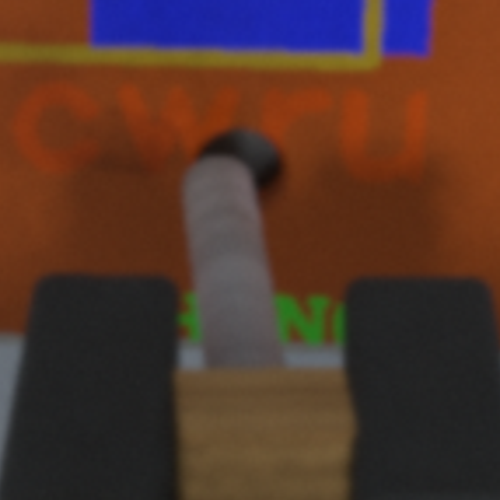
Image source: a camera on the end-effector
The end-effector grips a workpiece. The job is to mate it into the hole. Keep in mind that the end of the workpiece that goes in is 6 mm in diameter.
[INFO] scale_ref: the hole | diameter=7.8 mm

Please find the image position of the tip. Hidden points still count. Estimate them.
(217, 188)

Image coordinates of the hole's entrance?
(238, 172)

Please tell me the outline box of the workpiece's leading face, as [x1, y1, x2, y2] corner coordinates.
[182, 156, 252, 219]

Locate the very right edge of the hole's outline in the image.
(283, 174)

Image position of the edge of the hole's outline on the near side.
(240, 132)

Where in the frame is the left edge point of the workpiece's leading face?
(182, 188)

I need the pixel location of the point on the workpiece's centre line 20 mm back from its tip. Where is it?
(235, 308)

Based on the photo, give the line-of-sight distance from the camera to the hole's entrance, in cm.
21.2 cm

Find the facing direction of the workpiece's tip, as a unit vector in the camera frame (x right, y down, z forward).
[-0.05, -0.32, 0.95]

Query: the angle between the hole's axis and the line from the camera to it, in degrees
27

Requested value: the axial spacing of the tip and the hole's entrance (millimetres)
6.3

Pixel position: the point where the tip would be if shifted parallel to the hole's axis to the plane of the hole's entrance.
(218, 155)

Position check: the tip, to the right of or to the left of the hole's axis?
Left

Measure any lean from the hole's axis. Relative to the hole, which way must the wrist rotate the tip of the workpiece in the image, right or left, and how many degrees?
Right, 5 degrees

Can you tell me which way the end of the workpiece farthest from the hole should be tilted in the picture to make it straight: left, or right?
Left

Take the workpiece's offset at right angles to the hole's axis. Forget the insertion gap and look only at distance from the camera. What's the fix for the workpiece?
Move it away from the camera.

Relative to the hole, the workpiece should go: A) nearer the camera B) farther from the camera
B
